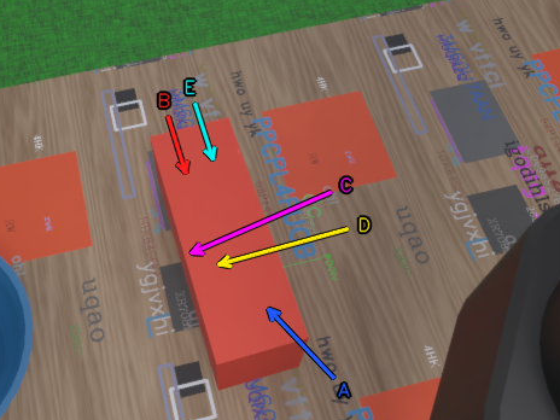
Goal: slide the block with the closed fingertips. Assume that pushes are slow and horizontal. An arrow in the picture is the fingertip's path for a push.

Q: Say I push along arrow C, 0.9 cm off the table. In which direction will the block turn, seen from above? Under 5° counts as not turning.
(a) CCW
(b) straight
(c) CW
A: a
